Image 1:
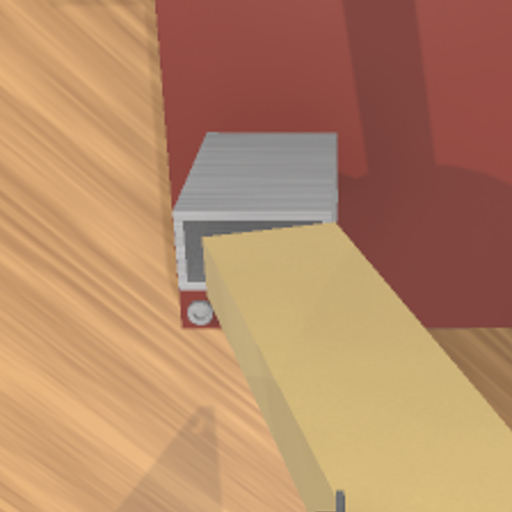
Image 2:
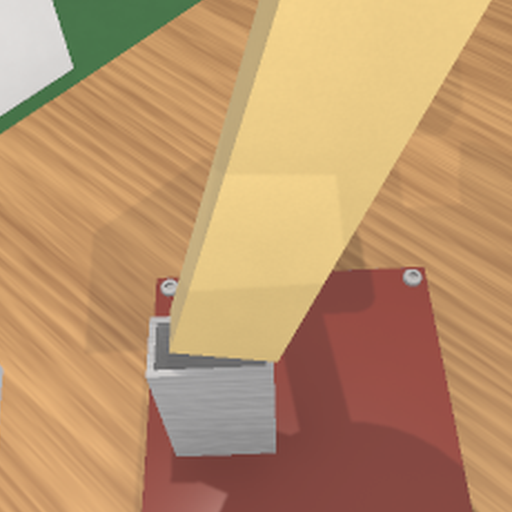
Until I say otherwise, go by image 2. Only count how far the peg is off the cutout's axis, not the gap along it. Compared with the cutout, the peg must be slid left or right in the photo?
Left

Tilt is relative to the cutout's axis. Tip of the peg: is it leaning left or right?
Left.

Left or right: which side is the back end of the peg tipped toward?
Right

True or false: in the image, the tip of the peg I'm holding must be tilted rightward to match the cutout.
True
